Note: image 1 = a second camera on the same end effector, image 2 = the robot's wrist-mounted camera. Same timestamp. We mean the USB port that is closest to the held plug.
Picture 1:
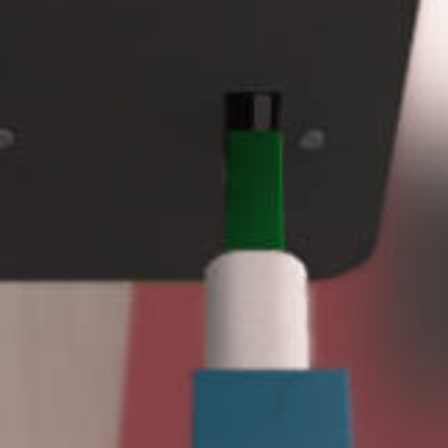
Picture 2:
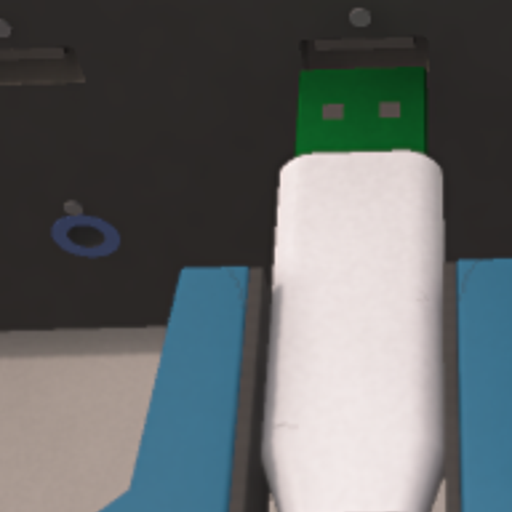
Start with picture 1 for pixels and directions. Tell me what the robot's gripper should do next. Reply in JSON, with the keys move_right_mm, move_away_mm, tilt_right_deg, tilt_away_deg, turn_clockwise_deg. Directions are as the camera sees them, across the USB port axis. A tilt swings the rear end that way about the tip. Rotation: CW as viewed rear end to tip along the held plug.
{"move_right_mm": 0.0, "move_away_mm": 0.0, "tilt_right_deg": 0, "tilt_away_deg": 0, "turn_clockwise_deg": 0}

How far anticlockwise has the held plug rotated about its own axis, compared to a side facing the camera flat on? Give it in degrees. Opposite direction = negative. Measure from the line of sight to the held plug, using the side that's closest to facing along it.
-2

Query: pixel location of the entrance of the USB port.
[251, 137]

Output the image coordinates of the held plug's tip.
[251, 172]

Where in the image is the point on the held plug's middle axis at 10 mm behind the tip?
[253, 274]

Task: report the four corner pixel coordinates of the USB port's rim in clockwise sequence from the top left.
[223, 91], [282, 91], [276, 180], [222, 179]

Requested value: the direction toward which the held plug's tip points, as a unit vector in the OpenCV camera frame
[-0.02, -0.88, 0.47]

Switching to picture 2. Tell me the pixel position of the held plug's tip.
[364, 83]

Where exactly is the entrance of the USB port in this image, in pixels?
[365, 56]

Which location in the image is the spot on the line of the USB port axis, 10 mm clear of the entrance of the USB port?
[362, 132]

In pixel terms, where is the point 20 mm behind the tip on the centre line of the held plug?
[360, 248]

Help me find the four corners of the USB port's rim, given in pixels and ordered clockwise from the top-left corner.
[298, 39], [427, 36], [429, 72], [305, 76]

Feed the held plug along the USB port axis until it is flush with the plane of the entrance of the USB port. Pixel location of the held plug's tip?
[365, 56]

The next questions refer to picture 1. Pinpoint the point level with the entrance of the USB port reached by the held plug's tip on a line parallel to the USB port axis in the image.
[251, 137]
